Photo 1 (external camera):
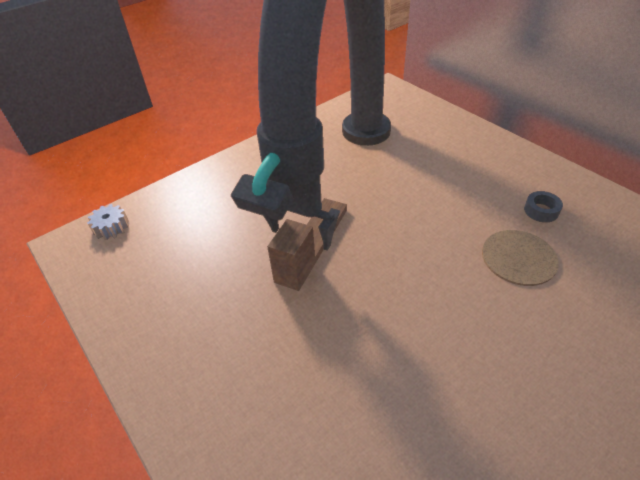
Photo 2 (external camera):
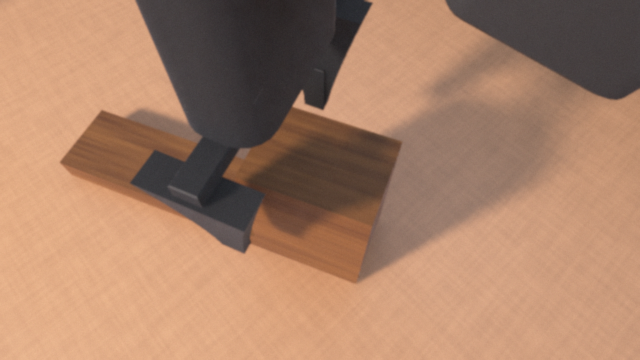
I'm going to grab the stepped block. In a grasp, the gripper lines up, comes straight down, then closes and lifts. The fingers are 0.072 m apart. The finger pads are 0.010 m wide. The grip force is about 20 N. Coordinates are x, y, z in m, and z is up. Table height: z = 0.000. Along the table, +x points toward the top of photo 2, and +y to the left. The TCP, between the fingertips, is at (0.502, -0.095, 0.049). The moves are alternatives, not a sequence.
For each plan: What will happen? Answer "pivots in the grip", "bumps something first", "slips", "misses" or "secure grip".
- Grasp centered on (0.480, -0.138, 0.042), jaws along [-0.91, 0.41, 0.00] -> secure grip
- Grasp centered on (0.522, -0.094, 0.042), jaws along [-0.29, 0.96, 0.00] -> slips
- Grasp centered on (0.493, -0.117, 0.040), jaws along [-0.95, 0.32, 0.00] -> secure grip
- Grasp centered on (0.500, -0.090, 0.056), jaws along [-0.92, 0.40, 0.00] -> secure grip
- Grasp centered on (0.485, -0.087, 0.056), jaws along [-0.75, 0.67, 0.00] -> bumps something first
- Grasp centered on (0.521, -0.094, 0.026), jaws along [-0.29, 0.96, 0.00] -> slips
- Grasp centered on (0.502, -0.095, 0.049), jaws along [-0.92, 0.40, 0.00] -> secure grip
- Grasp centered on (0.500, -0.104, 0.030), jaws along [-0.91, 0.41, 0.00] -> secure grip
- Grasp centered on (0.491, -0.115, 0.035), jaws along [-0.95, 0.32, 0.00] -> secure grip
